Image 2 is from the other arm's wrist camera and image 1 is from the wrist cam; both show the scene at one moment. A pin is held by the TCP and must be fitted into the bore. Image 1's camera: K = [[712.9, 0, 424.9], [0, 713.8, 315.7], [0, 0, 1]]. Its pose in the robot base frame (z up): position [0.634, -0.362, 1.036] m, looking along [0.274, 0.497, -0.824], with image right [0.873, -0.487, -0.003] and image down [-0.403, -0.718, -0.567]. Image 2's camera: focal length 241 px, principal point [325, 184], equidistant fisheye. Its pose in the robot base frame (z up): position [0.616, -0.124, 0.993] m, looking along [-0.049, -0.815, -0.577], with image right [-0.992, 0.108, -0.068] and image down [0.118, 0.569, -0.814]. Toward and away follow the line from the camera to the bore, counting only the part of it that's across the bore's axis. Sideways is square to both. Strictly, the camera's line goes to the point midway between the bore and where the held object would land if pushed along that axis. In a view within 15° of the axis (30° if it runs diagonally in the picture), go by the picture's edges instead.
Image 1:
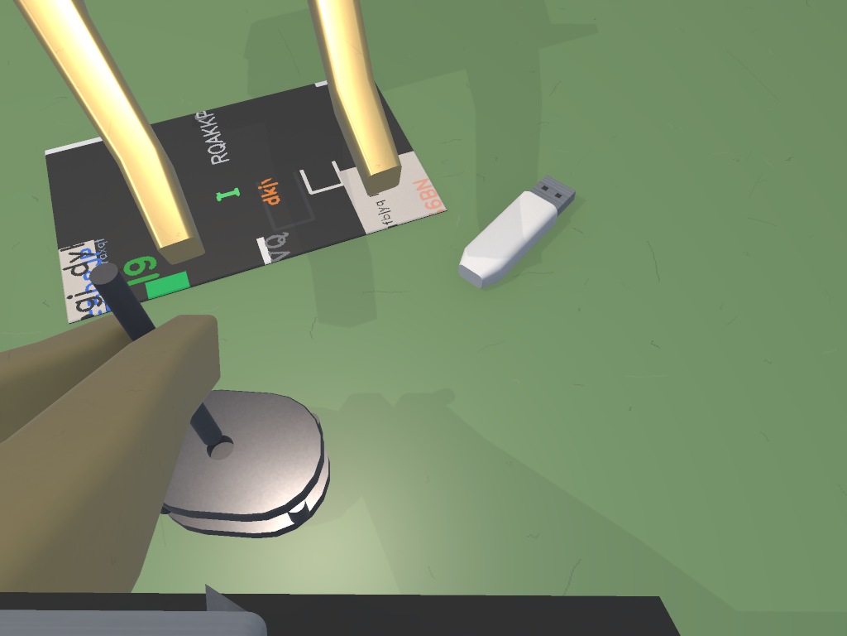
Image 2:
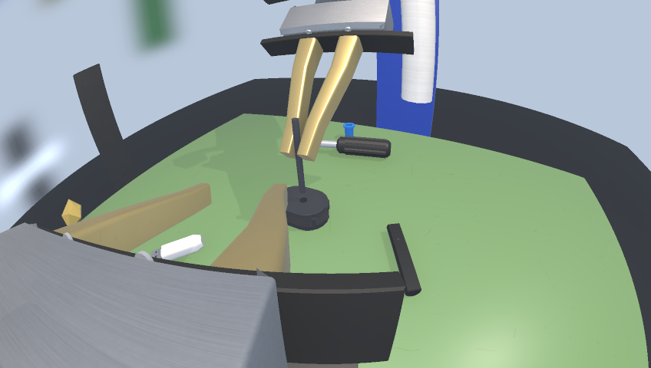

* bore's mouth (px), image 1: [220, 447]
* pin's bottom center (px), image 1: [212, 436]
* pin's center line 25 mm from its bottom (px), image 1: [175, 381]
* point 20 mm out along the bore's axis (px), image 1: [198, 410]
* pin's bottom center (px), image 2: [302, 191]
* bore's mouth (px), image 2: [303, 200]
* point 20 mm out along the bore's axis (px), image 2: [300, 179]
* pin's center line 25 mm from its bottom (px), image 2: [299, 164]
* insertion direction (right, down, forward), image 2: [0.07, 0.81, 0.58]
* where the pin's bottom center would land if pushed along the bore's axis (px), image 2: [303, 199]
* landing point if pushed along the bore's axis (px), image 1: [220, 450]
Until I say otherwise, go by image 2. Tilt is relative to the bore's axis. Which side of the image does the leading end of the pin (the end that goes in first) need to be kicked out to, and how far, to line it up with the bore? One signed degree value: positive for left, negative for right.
-2°
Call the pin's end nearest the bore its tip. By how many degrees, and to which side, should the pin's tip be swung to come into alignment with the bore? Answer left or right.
2 degrees, right
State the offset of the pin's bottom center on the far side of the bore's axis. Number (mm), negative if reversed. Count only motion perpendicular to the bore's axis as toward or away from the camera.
0.6
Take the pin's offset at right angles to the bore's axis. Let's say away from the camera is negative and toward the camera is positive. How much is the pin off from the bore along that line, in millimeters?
-0.6 mm
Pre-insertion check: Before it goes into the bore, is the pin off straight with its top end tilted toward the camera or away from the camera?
Its top end is tilted 3° toward the camera.
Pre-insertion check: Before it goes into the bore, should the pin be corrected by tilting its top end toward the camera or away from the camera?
Its top end should be tilted 3° away from the camera.
